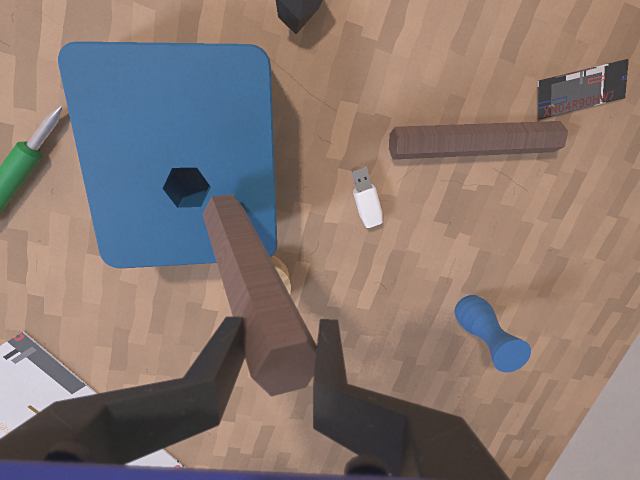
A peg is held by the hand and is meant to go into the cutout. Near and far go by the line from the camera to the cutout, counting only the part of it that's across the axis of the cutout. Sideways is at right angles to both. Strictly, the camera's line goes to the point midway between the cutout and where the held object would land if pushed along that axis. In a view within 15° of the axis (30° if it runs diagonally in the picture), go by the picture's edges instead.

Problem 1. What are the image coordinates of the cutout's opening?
(186,187)
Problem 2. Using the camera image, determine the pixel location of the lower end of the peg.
(223,211)
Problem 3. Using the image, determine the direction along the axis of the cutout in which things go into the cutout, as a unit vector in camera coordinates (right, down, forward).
[-0.15, -0.38, 0.91]
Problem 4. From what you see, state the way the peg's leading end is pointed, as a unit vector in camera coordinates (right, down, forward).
[-0.35, -0.43, 0.83]
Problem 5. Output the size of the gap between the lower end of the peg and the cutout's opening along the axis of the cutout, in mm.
9
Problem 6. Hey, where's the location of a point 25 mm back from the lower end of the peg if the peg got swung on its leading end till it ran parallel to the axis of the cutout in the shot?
(219,233)
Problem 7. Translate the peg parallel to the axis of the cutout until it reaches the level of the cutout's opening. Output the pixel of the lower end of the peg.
(225,205)
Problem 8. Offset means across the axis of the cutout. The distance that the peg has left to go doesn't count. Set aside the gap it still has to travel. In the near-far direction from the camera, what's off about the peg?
It's too far from the camera.
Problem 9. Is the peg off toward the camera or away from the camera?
away from the camera
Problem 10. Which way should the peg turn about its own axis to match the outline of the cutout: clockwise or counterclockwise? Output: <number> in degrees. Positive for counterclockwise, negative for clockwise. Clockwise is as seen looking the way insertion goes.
0
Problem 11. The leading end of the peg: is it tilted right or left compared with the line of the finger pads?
Left
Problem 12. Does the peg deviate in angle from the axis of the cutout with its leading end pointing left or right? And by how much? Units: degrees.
13° left
